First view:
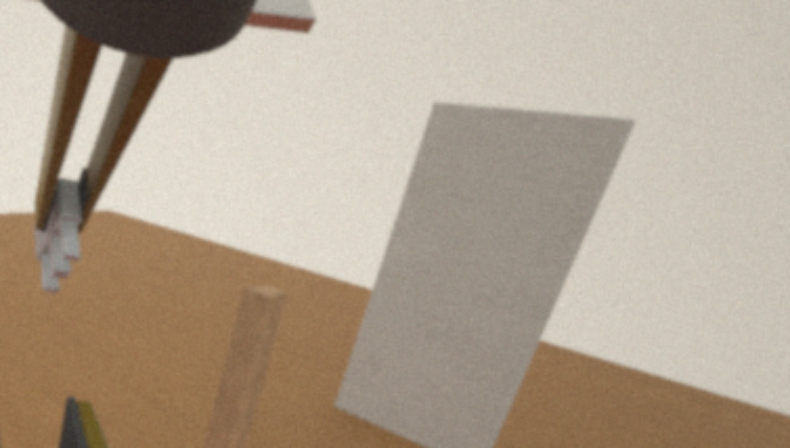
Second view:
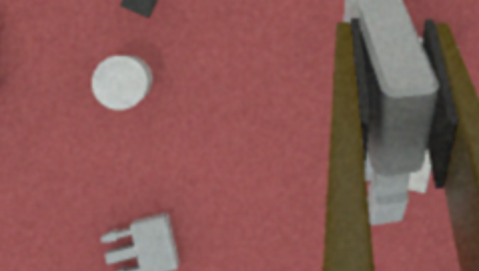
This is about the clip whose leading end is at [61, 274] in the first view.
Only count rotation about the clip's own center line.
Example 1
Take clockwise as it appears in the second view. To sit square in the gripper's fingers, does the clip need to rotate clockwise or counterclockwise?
Clockwise
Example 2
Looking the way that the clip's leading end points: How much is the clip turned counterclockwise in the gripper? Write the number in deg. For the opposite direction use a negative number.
8
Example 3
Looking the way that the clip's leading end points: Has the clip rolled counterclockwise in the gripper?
Yes
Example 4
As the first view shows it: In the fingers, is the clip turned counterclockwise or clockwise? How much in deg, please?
8° clockwise
